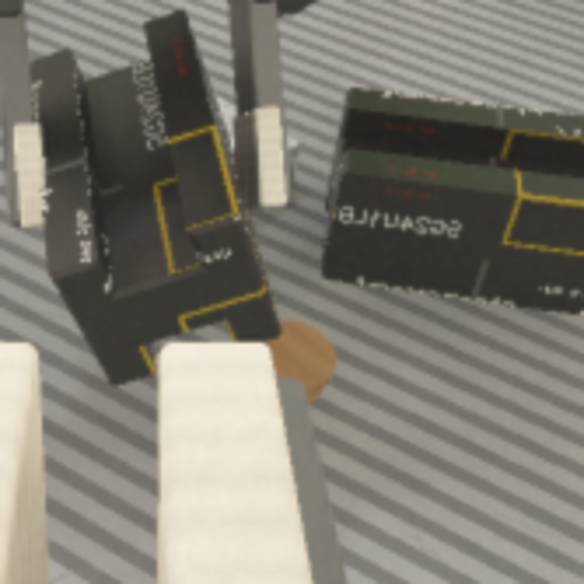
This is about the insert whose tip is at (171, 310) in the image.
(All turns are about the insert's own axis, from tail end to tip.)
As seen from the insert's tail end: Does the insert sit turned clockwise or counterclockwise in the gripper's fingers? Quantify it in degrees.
clockwise, 20°
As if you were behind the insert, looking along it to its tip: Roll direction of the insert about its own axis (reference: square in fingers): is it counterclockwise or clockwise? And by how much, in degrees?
clockwise, 20°
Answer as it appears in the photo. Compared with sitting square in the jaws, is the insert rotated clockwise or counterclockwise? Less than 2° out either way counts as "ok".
counterclockwise
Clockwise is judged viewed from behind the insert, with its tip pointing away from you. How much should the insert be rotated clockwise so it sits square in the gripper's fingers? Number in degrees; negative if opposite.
-20
